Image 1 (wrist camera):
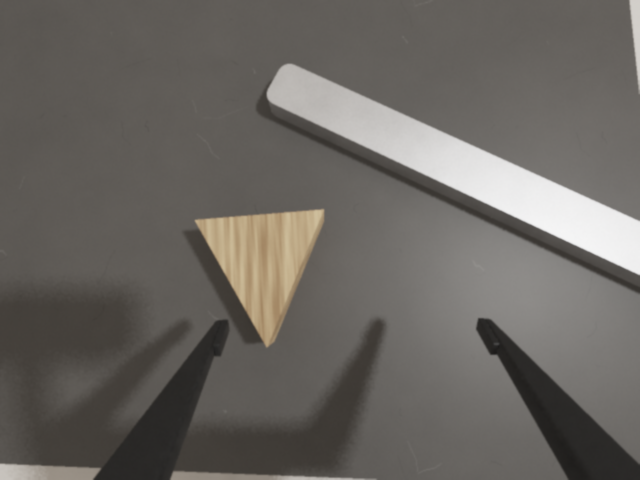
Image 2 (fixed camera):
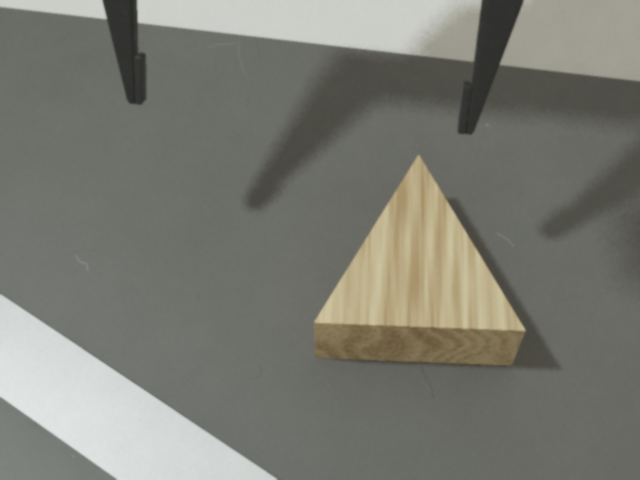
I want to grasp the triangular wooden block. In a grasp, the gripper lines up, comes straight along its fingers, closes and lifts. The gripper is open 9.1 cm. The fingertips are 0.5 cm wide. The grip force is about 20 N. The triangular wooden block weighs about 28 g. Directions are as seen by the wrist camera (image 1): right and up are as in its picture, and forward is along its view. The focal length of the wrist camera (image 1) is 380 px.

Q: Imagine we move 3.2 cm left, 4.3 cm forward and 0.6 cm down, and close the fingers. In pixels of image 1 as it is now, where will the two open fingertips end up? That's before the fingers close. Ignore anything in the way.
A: [183, 316] and [372, 315]

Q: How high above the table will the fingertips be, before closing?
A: 1.2 cm

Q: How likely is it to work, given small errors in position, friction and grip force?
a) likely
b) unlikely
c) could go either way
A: c
